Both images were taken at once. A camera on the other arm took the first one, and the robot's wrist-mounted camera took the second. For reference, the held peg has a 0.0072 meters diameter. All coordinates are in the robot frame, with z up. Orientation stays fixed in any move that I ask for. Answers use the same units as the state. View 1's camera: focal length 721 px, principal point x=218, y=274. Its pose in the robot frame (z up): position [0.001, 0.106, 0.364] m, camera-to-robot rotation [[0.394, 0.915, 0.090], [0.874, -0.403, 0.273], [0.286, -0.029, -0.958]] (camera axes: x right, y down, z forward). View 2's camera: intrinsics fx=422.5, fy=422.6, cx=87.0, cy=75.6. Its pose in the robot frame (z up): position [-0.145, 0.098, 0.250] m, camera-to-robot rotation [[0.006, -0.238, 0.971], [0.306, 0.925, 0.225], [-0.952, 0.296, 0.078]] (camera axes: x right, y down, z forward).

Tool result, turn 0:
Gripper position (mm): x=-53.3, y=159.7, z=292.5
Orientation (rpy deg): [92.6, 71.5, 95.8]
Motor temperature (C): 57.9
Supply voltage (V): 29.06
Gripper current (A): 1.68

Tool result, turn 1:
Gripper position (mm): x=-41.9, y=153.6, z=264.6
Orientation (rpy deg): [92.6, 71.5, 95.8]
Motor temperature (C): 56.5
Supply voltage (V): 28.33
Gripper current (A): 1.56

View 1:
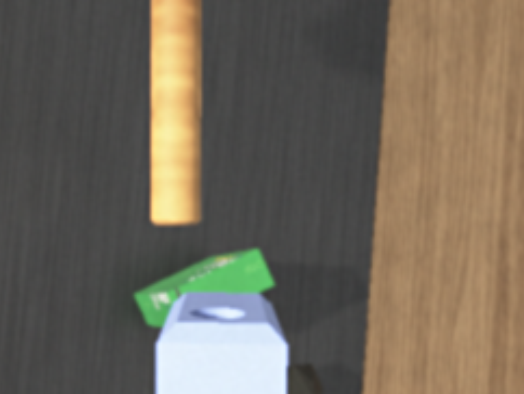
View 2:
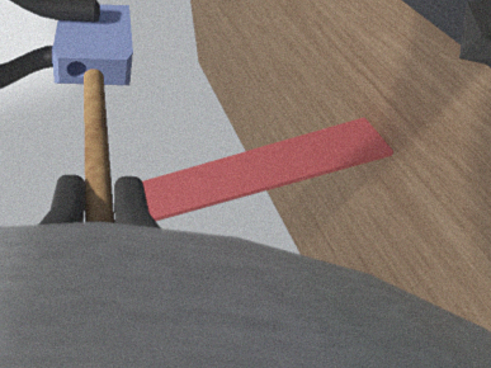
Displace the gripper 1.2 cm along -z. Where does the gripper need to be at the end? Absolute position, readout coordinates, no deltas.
x=-41.9, y=153.6, z=252.6
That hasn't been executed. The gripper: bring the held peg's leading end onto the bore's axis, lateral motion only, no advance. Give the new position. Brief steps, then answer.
Now at x=-41.9, y=153.6, z=264.6
Move by x=2.8, y=3.3, z=8.3
x: -41.9 + 2.8 = -39.1
y: 153.6 + 3.3 = 156.9
z: 264.6 + 8.3 = 272.9
Answer: x=-39.1, y=156.9, z=272.9
